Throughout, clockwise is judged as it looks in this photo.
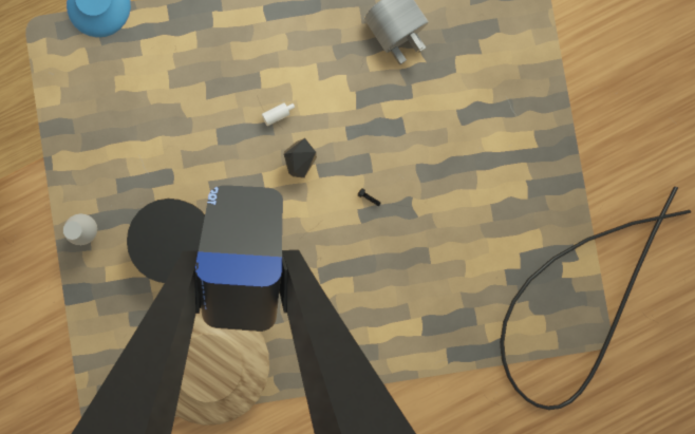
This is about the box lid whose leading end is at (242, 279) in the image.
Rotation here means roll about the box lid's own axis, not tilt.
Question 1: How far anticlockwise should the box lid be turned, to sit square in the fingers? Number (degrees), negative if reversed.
5

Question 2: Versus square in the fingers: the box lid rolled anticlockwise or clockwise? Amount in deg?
5° clockwise
